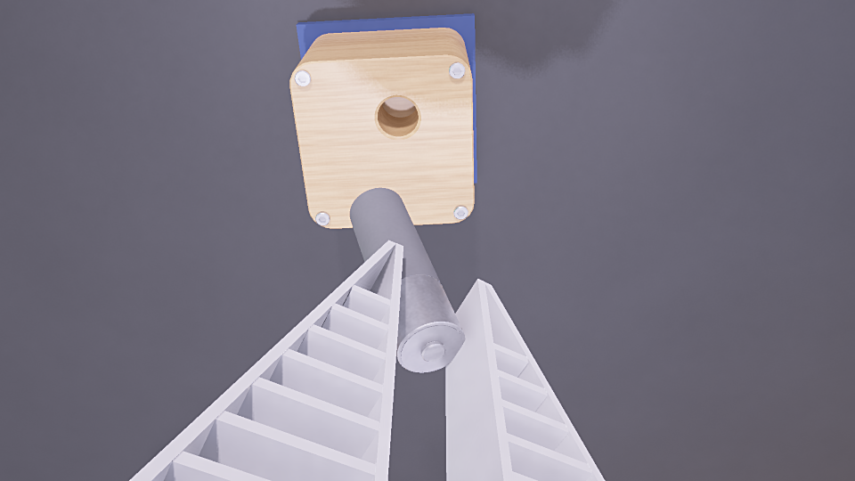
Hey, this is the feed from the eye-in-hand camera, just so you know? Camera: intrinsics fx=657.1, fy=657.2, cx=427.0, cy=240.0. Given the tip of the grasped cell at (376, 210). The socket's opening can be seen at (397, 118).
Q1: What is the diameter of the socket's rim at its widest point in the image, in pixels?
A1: 41 px
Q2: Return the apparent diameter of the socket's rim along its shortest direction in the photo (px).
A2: 39 px
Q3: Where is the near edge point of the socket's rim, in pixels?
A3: (400, 98)
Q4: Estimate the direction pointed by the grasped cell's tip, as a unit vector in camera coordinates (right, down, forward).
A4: [-0.28, -0.59, 0.76]
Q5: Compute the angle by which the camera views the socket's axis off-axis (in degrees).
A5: 19°
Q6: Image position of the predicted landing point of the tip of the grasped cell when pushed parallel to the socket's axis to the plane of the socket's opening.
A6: (391, 109)
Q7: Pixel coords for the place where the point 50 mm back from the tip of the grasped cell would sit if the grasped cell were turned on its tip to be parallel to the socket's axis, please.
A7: (359, 326)
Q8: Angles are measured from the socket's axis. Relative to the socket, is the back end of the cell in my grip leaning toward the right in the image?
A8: Yes
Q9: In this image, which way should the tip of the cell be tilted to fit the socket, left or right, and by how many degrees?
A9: Right, 17 degrees
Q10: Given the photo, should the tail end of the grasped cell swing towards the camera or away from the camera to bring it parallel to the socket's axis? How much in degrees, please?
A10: towards, 6°
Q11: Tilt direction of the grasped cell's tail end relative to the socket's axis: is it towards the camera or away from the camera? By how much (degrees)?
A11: away, 6°
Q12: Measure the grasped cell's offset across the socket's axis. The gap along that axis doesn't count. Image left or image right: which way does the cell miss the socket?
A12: Image left
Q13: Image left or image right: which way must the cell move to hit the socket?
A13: Image right
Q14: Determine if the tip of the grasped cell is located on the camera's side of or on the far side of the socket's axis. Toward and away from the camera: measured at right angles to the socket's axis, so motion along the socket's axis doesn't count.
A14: camera's side
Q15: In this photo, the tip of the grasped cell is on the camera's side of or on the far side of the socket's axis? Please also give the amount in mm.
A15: camera's side, 3.1 mm
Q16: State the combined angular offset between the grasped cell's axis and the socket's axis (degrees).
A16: 19°
